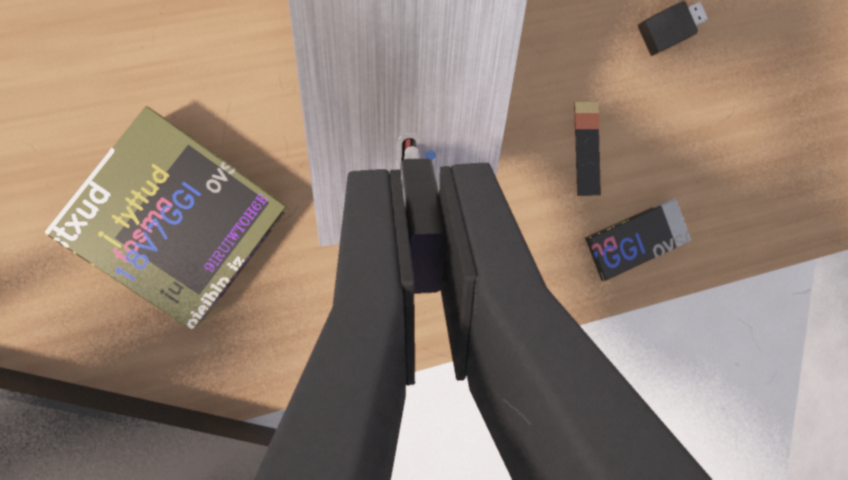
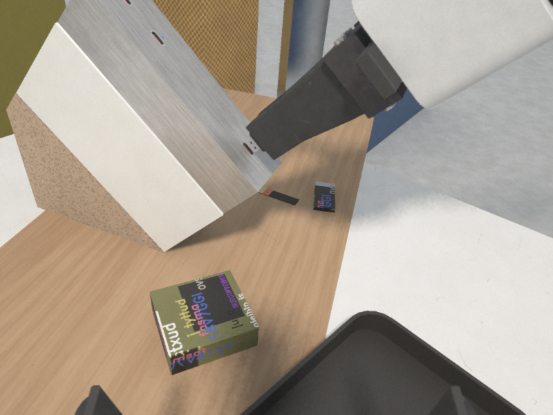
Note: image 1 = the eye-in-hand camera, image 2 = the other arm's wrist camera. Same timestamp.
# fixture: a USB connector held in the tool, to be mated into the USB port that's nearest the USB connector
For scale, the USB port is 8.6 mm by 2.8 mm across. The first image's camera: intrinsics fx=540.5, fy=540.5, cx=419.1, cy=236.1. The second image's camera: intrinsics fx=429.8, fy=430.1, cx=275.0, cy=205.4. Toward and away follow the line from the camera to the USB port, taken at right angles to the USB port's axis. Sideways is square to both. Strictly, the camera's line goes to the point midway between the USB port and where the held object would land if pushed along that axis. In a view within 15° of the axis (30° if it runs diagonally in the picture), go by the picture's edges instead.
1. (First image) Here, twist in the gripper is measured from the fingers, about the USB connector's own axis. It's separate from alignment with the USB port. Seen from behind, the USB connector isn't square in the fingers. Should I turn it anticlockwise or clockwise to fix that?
anticlockwise

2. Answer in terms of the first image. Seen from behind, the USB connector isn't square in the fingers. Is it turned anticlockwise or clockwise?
clockwise

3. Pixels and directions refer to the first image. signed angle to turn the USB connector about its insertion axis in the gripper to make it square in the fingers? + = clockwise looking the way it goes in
-3°

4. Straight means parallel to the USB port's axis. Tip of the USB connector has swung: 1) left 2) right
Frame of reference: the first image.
2

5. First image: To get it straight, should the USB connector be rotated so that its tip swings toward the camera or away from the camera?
Toward the camera

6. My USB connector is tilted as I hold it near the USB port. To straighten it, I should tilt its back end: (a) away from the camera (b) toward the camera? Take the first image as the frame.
a

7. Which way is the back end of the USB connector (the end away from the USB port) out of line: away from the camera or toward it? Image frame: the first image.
Toward it
